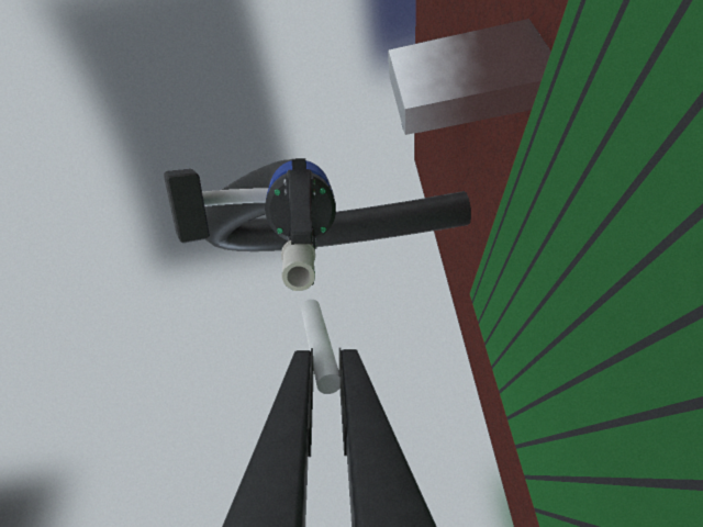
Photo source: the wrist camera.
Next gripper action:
Tilt the held cylinder's back end 5 deg left, pivoting on its tip. Move the held cylinder 5.7 mm left and 10.9 mm closer to the camera. Then guide it straight in.
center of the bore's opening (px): (298, 276)
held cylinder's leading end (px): (310, 307)
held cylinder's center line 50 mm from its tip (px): (326, 370)
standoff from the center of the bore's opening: 14.6 mm
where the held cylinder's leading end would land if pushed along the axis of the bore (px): (309, 293)
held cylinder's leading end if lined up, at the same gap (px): (298, 289)
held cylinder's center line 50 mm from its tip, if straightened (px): (314, 371)
